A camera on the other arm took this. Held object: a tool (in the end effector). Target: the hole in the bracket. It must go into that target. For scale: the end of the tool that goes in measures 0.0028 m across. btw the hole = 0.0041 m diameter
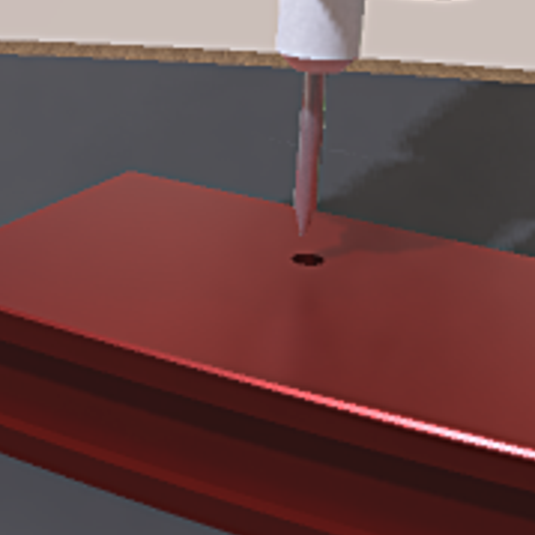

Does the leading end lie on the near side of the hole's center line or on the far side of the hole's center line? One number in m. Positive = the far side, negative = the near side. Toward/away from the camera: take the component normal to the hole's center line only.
-0.001
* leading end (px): [303, 237]
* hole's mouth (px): [307, 259]
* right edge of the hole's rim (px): [324, 260]
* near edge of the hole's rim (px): [307, 265]
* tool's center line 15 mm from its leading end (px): [312, 117]
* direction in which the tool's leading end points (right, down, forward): [-0.11, 0.94, 0.32]
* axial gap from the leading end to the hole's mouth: 0.003 m
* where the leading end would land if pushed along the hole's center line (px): [301, 260]
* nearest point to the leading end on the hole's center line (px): [309, 236]
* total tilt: 0.0°
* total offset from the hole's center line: 0.001 m
